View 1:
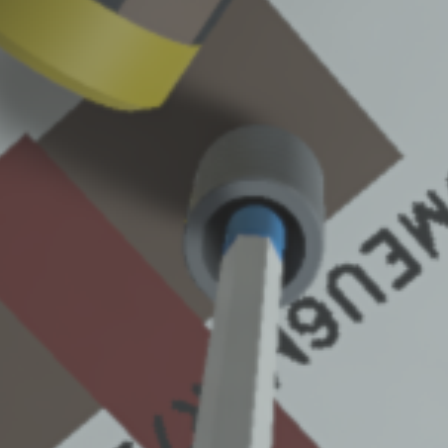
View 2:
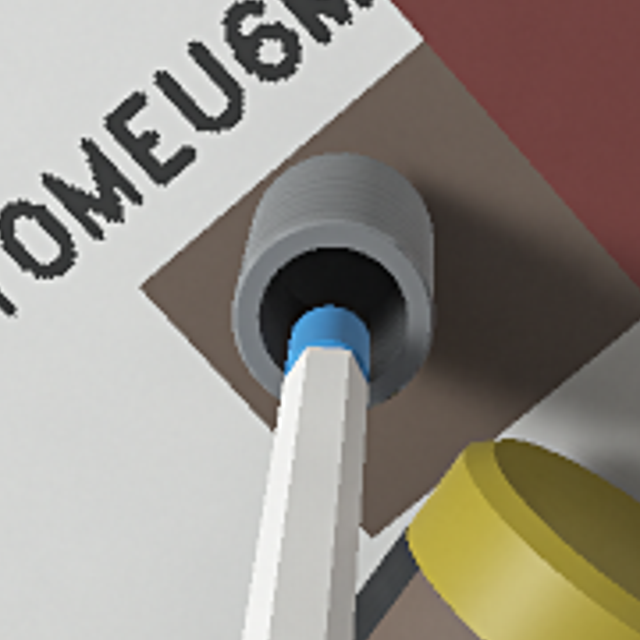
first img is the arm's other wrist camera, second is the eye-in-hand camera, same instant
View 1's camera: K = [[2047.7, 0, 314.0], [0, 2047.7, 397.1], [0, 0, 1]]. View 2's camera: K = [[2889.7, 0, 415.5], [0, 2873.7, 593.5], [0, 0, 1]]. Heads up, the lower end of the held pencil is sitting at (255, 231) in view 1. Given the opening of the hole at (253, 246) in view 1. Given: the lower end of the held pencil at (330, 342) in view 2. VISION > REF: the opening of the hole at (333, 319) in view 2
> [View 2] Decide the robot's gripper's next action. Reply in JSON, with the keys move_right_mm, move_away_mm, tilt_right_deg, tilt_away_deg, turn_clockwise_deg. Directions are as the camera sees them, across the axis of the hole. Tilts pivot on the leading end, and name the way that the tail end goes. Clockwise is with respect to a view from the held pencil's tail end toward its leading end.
{"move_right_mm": 0.0, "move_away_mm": -2.0, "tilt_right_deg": 0, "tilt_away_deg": 0, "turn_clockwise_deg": 0}
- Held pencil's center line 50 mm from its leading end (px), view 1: (241, 363)
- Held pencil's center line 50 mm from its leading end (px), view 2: (310, 523)
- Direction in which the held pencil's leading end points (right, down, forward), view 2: [0.00, -0.35, 0.94]
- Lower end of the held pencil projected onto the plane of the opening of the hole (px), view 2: (330, 341)
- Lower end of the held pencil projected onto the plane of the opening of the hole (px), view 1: (255, 231)
